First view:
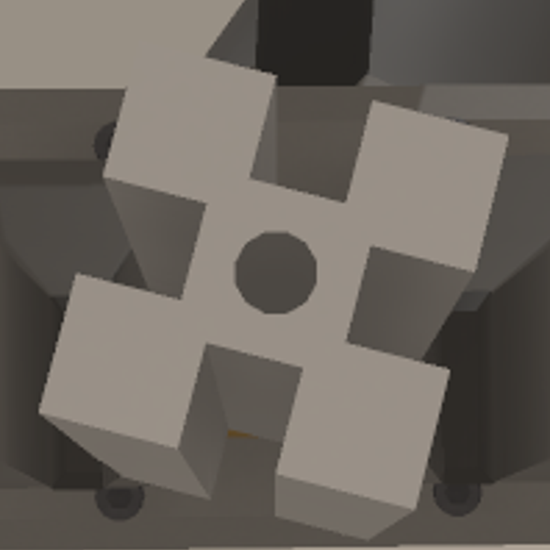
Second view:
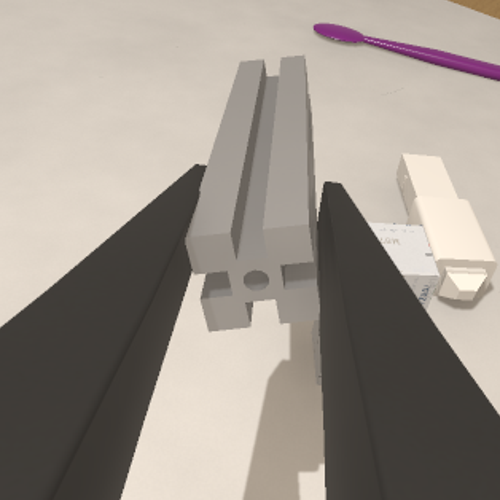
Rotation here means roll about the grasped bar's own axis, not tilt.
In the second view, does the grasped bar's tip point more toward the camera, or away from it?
Away
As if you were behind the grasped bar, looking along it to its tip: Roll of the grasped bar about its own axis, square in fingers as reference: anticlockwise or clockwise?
Anticlockwise
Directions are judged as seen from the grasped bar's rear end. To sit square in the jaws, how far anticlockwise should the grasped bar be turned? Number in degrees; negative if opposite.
-15.0
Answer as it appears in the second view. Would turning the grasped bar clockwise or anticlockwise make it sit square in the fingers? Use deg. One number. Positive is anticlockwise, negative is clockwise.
-15.0
